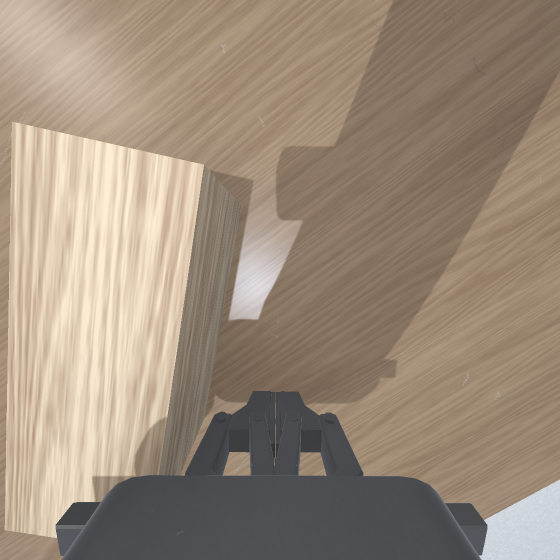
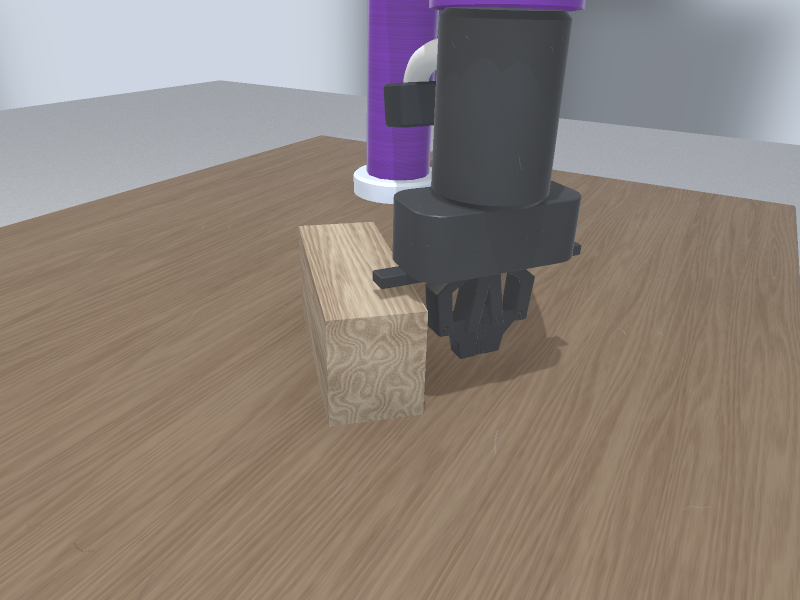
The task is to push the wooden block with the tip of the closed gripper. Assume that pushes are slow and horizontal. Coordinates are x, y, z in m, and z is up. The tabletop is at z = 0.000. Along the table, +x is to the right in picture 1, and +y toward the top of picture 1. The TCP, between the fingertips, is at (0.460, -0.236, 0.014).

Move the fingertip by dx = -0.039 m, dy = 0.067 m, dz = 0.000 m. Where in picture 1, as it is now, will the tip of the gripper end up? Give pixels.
(190, 270)

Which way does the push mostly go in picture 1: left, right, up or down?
up

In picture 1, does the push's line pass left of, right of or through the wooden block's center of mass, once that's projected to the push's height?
Right of it

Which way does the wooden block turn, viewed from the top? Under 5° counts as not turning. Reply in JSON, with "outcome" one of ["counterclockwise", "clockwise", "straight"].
{"outcome": "counterclockwise"}

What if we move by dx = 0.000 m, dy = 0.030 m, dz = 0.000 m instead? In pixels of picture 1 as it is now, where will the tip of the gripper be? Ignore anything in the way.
(275, 345)

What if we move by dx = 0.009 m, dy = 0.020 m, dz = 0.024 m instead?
(298, 395)
